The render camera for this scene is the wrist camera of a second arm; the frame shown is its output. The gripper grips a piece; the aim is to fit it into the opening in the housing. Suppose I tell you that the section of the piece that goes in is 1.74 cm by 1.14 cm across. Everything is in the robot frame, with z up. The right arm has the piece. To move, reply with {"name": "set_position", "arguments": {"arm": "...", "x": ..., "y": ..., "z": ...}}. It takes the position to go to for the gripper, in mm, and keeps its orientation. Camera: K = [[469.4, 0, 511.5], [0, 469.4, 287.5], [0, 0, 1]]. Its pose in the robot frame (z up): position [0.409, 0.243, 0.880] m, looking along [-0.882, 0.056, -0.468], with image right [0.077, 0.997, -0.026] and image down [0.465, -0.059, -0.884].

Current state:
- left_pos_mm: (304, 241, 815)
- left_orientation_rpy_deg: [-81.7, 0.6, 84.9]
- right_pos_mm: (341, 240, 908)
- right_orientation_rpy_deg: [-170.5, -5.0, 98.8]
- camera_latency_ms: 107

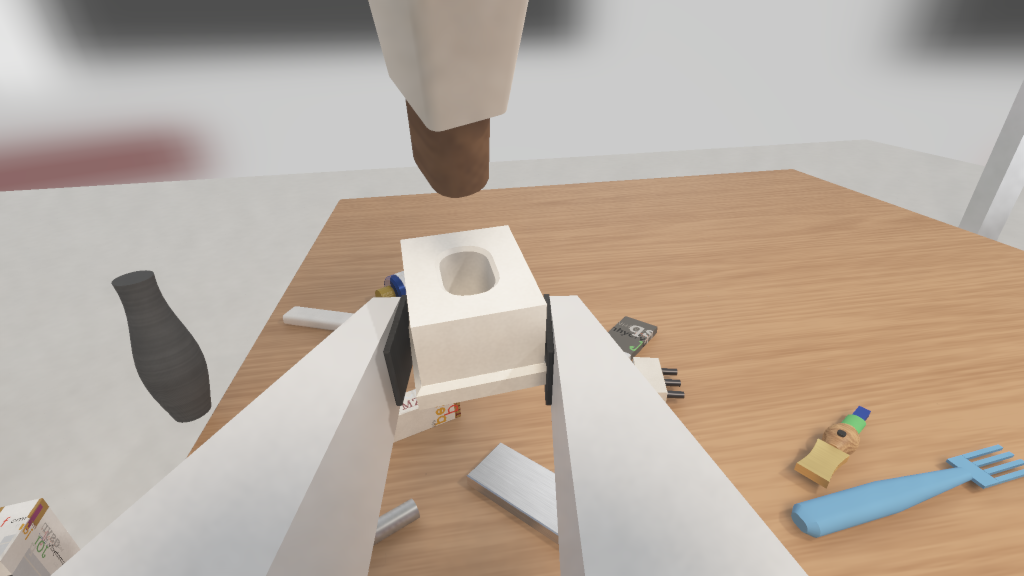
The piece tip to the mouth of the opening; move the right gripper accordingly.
{"name": "set_position", "arguments": {"arm": "right", "x": 336, "y": 241, "z": 884}}
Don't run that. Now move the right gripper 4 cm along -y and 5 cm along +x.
{"name": "set_position", "arguments": {"arm": "right", "x": 391, "y": 200, "z": 908}}
